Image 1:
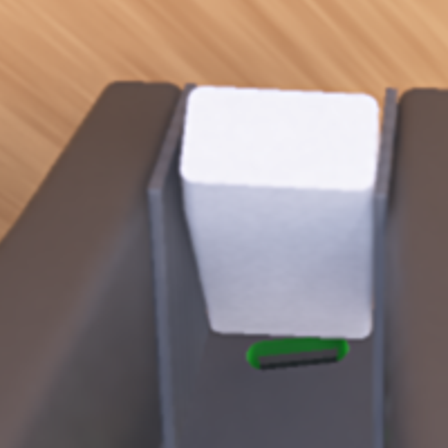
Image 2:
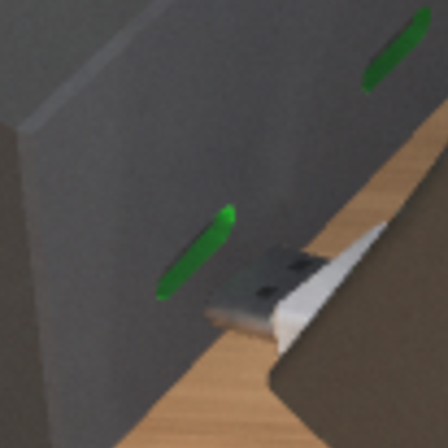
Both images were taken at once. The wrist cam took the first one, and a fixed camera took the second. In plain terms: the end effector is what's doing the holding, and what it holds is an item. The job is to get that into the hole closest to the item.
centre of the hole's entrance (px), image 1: (297, 351)
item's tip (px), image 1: (295, 322)
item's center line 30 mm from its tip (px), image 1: (284, 189)
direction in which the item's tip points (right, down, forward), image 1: [-0.07, 0.45, 0.89]
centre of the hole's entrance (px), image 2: (196, 253)
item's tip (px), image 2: (243, 284)
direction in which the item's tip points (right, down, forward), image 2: [-0.82, -0.25, 0.52]
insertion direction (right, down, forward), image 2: [-0.84, -0.39, 0.38]
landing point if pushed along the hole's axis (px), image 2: (196, 263)
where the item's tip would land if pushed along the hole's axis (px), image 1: (297, 342)
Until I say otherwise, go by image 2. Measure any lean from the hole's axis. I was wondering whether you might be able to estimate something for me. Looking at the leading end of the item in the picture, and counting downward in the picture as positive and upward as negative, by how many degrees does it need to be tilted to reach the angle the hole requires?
-7°
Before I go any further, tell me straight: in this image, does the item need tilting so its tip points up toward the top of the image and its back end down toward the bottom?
Yes
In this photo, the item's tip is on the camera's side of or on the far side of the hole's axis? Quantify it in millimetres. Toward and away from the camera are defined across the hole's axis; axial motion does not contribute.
far side, 1 mm
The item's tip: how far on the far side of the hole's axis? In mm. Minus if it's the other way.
1
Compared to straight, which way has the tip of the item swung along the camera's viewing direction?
Away from the camera
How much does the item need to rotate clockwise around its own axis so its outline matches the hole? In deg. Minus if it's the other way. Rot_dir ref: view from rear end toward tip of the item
-8
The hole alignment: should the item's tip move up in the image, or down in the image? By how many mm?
up, 1 mm
